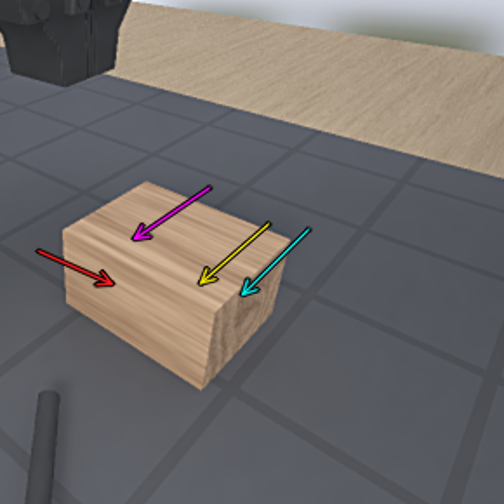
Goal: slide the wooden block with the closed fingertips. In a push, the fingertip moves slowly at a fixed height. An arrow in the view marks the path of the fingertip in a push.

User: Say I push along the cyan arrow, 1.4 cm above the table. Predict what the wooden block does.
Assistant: It slides, and turns clockwise by about 40° (seen from above).
